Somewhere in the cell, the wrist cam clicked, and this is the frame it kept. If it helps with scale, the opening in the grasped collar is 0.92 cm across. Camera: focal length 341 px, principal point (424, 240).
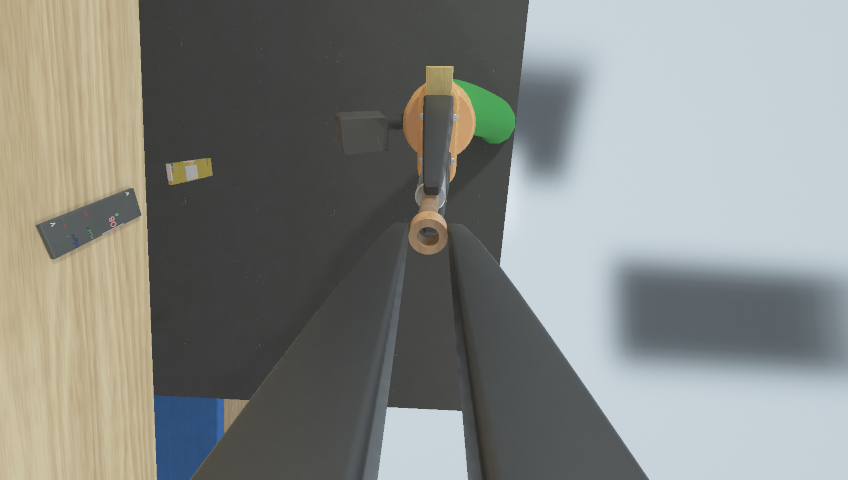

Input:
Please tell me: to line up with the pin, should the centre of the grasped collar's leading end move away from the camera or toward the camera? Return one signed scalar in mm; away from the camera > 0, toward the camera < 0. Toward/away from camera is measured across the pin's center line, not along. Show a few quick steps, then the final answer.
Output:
Leading end at (428, 228), pin at (427, 216)
Gap along the axis ≈ 1.3 mm
Pushed straight on, it lands at (428, 226)
Its miss has a component of 10.1 px away from the camera
Scale that way ≈ 2.1 px/mm
Offset = 10.1 / 2.1 = 4.8 mm
Answer: -4.8
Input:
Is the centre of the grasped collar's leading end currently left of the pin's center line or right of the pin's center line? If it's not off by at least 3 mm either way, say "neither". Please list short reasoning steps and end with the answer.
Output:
Leading end at (428, 228), pin at (427, 216)
Gap along the axis ≈ 1.3 mm
Pushed straight on, it lands at (428, 226)
Its miss has a component of 1.7 px right
Scale that way ≈ 2.27 px/mm
Offset = 1.7 / 2.27 = 0.7 mm
Answer: neither
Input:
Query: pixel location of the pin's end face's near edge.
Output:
(428, 210)
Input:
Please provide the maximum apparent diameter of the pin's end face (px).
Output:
12 px
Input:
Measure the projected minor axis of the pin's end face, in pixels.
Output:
11 px
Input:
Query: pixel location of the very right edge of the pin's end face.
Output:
(433, 217)
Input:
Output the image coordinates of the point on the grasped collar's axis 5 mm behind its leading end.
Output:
(428, 232)
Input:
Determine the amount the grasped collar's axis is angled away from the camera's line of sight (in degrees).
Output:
24 degrees
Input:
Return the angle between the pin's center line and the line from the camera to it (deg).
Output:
22 degrees
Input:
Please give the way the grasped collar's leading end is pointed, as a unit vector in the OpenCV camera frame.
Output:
[0.02, -0.43, 0.90]
